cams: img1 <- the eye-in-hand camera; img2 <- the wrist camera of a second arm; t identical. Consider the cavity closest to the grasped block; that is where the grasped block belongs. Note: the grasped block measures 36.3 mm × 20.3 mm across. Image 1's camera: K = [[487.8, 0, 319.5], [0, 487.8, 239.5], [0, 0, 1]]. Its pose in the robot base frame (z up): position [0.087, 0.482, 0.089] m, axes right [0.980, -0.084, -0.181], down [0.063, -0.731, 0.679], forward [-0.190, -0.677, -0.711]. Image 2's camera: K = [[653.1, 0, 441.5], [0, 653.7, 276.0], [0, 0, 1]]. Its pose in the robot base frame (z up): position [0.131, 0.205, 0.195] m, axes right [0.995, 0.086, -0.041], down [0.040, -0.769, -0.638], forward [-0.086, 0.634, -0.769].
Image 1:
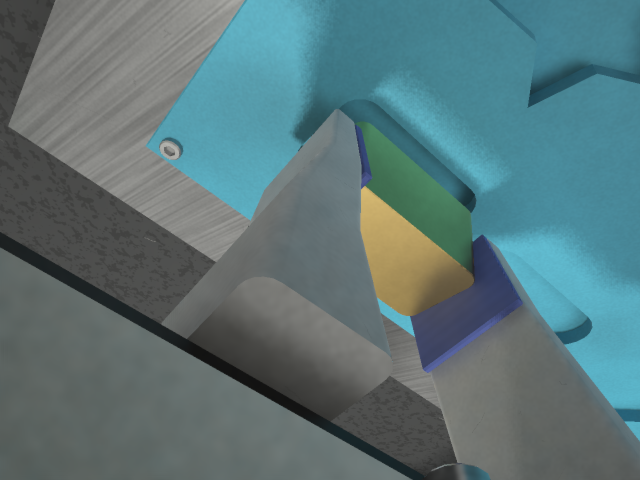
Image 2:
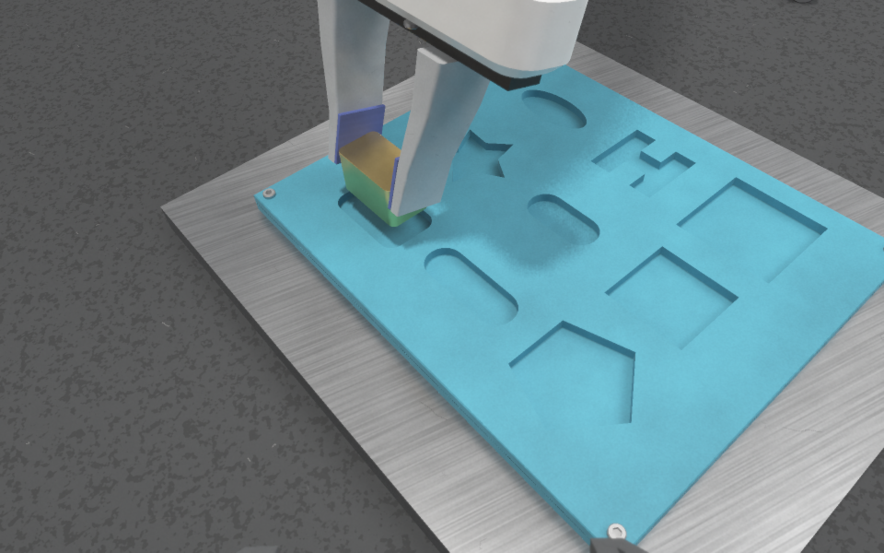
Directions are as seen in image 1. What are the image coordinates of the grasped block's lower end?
[389, 193]
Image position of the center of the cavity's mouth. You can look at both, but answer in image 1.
[386, 181]
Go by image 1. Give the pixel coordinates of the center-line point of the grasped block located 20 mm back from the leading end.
[381, 254]
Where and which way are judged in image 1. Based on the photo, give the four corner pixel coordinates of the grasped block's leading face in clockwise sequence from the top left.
[302, 171], [362, 115], [476, 216], [411, 256]
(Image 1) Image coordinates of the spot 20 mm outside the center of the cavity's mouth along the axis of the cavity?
[378, 236]
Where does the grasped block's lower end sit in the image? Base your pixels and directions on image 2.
[386, 195]
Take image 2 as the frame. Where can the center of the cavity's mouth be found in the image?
[384, 211]
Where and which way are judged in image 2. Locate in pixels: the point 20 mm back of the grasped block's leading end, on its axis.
[380, 160]
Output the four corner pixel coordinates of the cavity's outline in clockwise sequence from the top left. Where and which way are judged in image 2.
[332, 201], [379, 174], [437, 221], [389, 252]
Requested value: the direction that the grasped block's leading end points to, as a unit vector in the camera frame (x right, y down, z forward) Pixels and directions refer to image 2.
[0.04, 0.64, 0.77]
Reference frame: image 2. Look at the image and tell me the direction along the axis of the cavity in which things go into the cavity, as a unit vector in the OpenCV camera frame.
[0.04, 0.64, 0.77]
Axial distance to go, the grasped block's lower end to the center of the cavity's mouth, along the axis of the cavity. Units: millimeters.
7.4 mm
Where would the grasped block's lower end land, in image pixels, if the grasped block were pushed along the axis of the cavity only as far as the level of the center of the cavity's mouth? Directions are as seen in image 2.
[387, 208]
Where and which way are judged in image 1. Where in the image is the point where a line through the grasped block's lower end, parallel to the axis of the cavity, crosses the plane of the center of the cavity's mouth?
[392, 175]
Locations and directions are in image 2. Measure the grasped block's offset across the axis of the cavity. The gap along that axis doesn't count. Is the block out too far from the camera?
Yes
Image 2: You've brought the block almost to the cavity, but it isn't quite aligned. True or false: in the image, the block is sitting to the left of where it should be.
False
